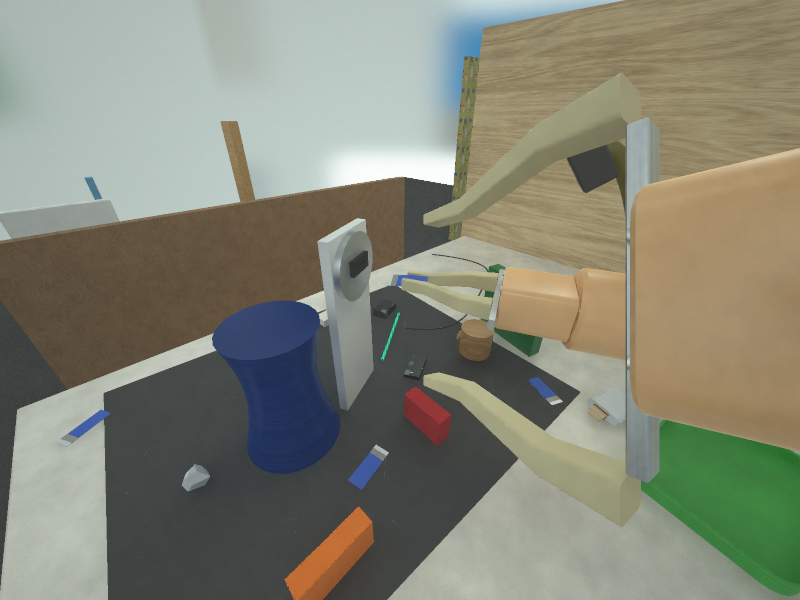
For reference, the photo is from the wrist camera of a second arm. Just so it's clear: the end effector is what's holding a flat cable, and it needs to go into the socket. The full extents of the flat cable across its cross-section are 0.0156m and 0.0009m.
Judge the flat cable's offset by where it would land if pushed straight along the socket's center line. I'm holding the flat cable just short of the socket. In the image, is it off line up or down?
down

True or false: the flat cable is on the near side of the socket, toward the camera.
False

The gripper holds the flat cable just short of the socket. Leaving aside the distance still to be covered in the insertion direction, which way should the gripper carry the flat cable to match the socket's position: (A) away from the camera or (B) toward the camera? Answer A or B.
B

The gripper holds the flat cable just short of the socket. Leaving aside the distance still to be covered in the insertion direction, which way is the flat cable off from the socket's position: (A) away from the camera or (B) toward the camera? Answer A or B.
A

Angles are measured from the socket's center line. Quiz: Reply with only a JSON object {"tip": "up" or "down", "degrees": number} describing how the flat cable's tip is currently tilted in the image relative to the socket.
{"tip": "down", "degrees": 8}

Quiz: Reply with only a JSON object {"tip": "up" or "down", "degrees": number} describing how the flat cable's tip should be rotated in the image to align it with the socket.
{"tip": "up", "degrees": 8}

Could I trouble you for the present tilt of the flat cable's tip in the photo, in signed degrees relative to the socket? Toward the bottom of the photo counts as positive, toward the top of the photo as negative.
+8°
